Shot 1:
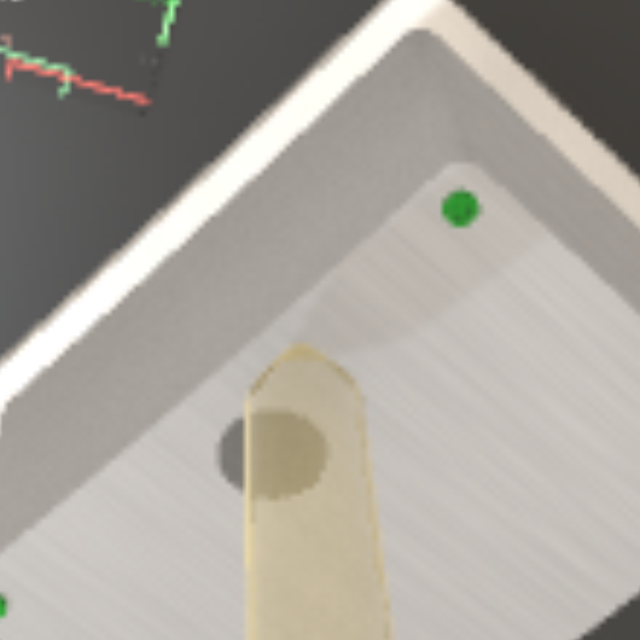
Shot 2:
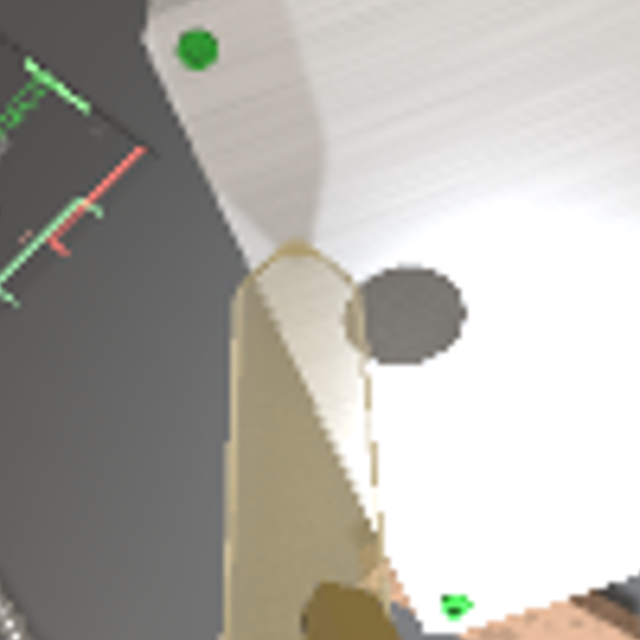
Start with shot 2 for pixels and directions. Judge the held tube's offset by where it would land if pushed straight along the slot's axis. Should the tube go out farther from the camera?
Yes
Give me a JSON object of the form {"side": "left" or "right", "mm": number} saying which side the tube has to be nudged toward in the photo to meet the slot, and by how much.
{"side": "right", "mm": 12.7}
